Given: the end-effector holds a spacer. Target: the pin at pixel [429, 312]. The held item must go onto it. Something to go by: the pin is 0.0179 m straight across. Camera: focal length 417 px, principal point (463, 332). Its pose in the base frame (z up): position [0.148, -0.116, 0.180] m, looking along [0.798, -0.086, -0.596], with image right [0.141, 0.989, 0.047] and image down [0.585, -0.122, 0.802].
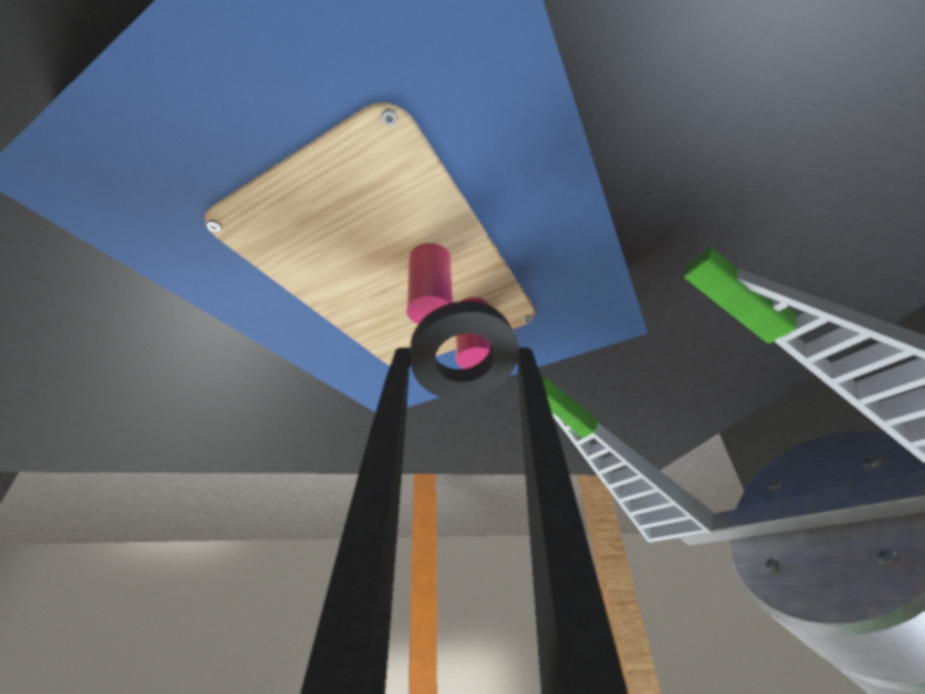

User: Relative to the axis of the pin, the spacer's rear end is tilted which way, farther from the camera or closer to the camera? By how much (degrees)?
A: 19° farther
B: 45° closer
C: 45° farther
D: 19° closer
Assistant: D
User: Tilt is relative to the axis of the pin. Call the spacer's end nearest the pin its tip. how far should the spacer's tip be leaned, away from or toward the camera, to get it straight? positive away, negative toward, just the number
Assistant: -19°
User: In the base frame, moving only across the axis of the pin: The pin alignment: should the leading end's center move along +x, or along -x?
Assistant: +x
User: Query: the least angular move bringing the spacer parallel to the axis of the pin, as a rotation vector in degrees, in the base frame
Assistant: [9, 18, 0]
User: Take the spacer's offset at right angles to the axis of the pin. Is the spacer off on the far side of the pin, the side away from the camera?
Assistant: No
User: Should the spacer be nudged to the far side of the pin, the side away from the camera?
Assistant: Yes
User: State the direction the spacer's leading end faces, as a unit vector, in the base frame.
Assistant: [0.31, -0.15, -0.94]
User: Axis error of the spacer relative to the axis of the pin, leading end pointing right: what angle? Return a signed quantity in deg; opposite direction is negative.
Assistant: -6
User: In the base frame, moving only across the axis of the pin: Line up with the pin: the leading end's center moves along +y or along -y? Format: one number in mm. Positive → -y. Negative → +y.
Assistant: 13
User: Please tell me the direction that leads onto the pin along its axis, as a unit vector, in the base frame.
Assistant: [0.00, 0.00, -1.00]
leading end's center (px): (462, 345)
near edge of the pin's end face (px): (428, 296)
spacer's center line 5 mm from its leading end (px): (464, 354)
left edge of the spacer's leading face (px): (409, 350)
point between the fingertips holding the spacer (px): (463, 350)
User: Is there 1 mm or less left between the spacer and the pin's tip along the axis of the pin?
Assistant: no
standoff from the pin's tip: 24 mm
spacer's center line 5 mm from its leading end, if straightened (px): (462, 358)
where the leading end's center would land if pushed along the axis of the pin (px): (459, 291)
